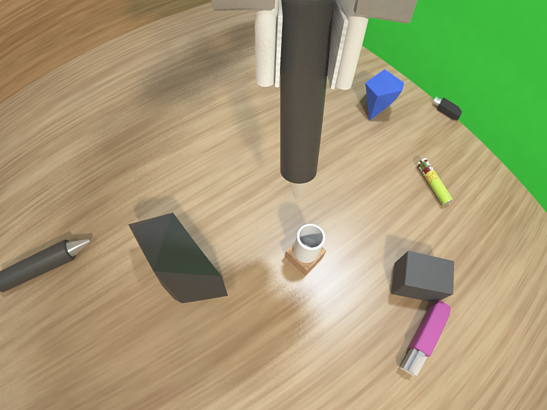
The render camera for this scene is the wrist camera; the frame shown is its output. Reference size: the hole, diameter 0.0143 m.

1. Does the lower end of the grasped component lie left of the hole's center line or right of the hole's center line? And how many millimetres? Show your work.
Bottom at (296, 197), hole at (311, 236)
Gap along the axis ≈ 31.8 mm
Pushed straight in, it lands at (291, 224)
Its miss has a component of 21.7 px left
Scale that way ≈ 1.69 px/mm
Offset = 21.7 / 1.69 = 12.8 mm
Final answer: 12.8 mm left
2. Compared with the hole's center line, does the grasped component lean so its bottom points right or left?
Right
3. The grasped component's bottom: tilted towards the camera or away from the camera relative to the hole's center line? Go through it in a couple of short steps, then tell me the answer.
If it were straight, the grasped component would be seen about 31° from end-on
It's seen about 40° from end-on
Its top leans 40 - 31 = 9° away from the camera, so its bottom points towards the camera
Final answer: Towards
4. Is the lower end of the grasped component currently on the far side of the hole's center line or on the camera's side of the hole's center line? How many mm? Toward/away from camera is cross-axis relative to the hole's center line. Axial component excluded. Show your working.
Bottom at (296, 197), hole at (311, 236)
Gap along the axis ≈ 31.8 mm
Pushed straight in, it lands at (291, 224)
Its miss has a component of 6.4 px away from the camera
Scale that way ≈ 1.53 px/mm
Offset = 6.4 / 1.53 = 4.2 mm
Final answer: 4.2 mm to the far side
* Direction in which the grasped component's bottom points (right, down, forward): [0.01, 0.63, 0.78]
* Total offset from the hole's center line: 13.5 mm
